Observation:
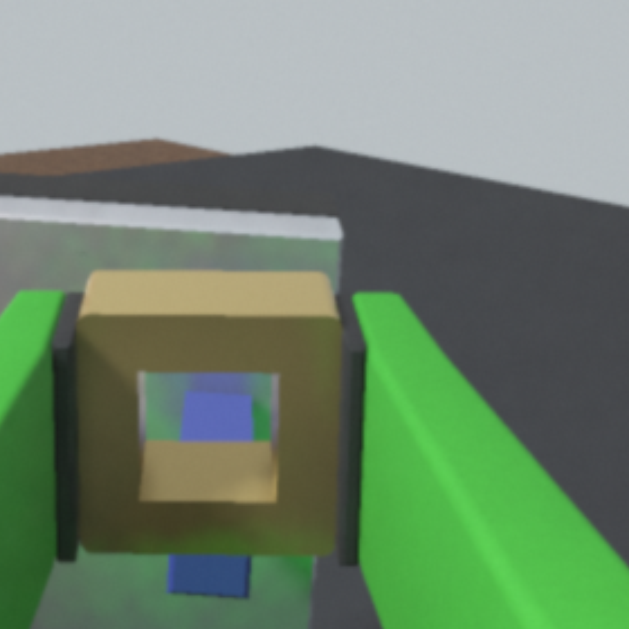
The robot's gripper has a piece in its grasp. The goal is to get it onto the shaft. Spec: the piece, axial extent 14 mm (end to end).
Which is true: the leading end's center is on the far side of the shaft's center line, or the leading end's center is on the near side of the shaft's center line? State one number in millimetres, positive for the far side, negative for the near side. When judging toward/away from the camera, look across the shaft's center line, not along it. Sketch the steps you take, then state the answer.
Leading end at [208, 382], shaft at [210, 560]
Gap along the axis ≈ 21.0 mm
Pushed straight on, it lands at [212, 327]
Its miss has a component of 232.9 px to the near side
Scale that way ≈ 7.61 px/mm
Offset = 232.9 / 7.61 = 30.6 mm
So: -30.6
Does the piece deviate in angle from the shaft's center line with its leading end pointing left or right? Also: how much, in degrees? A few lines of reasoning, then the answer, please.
Leading end at [208, 382]
10 mm back along its center line: [208, 421]
If it were straight, that would be at [206, 415]
The difference has a component of 2.4 px right
At about 9.98 px/mm, that's 2.4 / 9.98 = 0.2 mm
Its tail end leans asin(0.2 / 10) = 1° that way, so its leading end points left
So: 1° left
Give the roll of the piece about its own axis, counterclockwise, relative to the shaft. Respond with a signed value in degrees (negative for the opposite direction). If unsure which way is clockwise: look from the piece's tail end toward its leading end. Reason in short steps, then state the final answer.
Across its leading end, its midline runs from [90, 381] to [326, 384]
Matched to the shaft, that would run from [90, 375] to [326, 389]
So it's rolled about 3° counterclockwise
So: 3
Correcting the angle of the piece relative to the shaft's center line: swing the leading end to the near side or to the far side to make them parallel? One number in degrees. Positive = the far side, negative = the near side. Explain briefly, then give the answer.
Leading end at [208, 382]
10 mm back along its center line: [208, 421]
If it were straight, that would be at [206, 415]
The difference has a component of 5.6 px to the far side
At about 9.48 px/mm, that's 5.6 / 9.48 = 0.6 mm
Its tail end leans asin(0.6 / 10) = 3° that way, so its leading end points to the near side
So: 3
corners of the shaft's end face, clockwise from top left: [176, 524], [248, 529], [243, 596], [172, 591]
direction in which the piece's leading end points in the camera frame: [0.02, -0.25, 0.97]
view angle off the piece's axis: 22°
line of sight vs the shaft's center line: 26°
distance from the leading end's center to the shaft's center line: 30.6 mm
